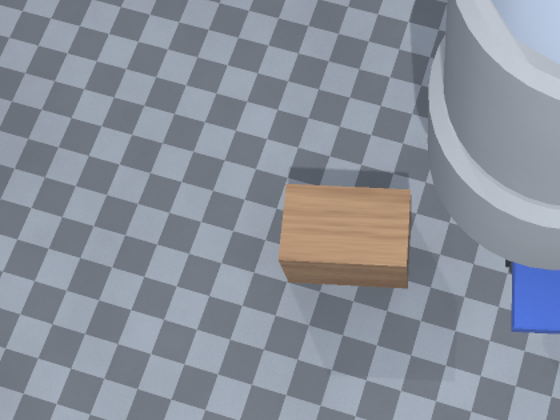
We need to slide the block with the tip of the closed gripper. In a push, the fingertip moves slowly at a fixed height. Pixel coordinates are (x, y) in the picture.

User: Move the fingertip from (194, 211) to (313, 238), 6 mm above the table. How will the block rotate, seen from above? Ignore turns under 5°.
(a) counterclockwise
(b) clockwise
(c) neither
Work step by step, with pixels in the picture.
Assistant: In the picture, it goes mostly right.
The center of mass is at (348, 237). Projected to the push's height, it's at (350, 245).
The push's line passes through the center of mass.
Pushing right, through the center of mass, slides it with almost no turn.
Answer: c
